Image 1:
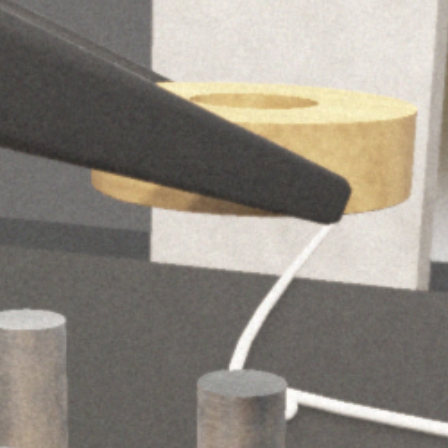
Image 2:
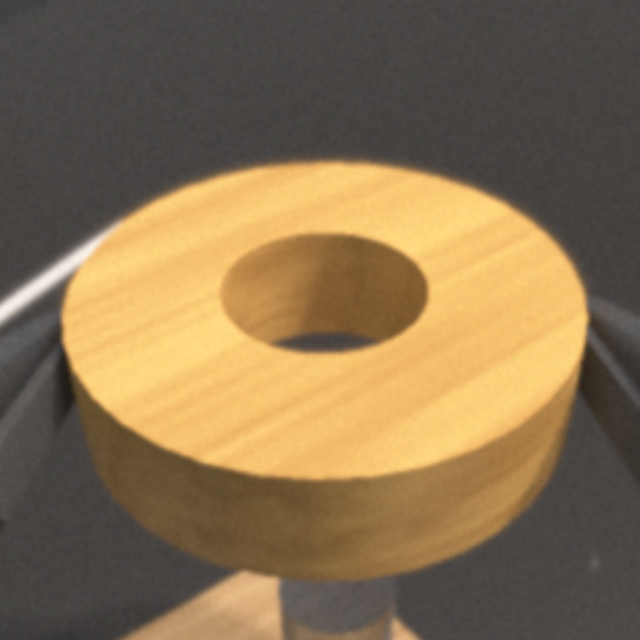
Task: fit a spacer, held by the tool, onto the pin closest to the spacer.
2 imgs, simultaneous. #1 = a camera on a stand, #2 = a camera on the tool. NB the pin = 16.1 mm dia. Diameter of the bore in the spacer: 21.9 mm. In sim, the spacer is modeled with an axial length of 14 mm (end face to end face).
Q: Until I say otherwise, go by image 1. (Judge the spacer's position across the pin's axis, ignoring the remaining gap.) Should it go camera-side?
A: Yes.

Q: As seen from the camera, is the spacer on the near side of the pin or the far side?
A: far
